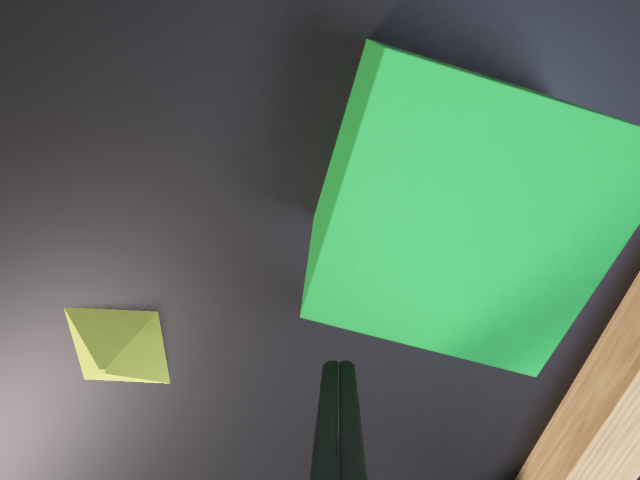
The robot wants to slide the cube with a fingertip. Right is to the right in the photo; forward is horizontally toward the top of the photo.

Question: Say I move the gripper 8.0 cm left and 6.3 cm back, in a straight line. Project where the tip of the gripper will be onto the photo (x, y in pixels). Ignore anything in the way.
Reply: (141, 477)

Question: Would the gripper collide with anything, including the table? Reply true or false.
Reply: false
